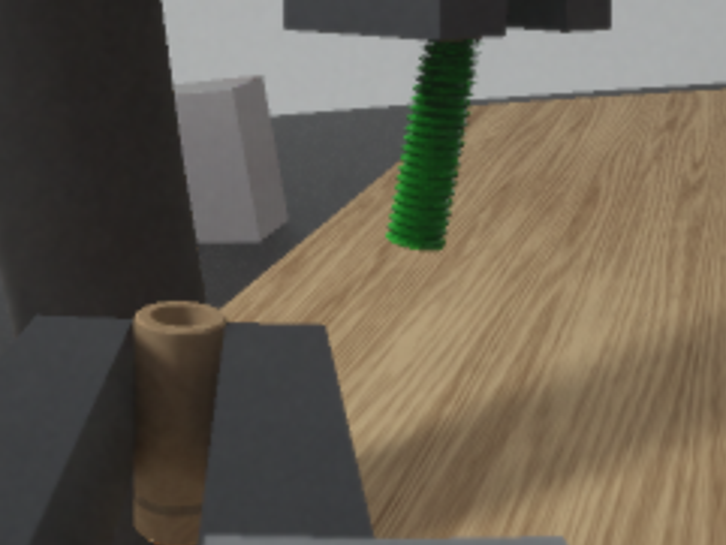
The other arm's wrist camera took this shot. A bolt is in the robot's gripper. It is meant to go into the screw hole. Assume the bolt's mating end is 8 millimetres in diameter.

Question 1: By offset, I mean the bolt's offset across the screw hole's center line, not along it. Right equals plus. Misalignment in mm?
30 mm

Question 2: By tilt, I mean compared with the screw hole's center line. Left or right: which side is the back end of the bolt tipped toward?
Right
